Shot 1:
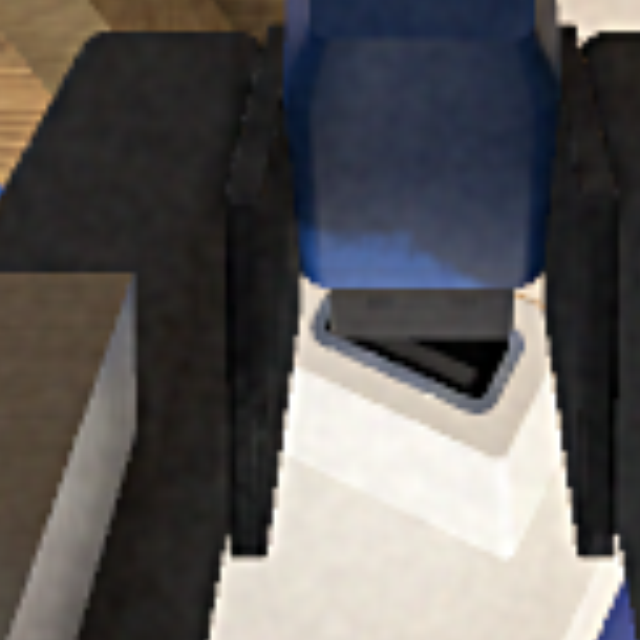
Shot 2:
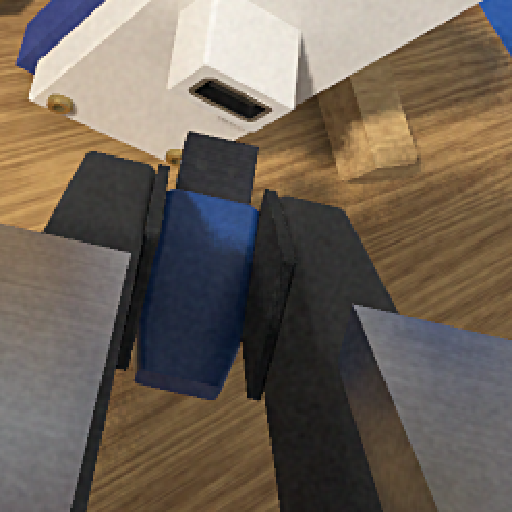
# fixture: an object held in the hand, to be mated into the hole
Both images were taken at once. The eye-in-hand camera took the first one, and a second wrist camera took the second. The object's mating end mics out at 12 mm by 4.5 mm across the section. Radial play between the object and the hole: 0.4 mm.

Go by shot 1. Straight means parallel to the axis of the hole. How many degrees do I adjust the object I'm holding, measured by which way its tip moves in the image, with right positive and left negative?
3°
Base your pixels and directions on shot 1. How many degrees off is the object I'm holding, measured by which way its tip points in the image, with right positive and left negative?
-3°
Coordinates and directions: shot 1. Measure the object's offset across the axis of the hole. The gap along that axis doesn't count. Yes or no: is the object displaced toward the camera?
Yes
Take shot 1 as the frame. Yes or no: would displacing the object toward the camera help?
No
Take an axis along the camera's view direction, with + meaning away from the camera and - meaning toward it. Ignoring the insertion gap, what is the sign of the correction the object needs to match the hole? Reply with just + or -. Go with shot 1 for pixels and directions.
+
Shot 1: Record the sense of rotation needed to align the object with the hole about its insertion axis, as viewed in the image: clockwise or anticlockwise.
clockwise
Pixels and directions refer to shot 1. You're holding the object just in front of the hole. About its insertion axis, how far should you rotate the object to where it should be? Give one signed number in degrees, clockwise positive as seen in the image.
+27°
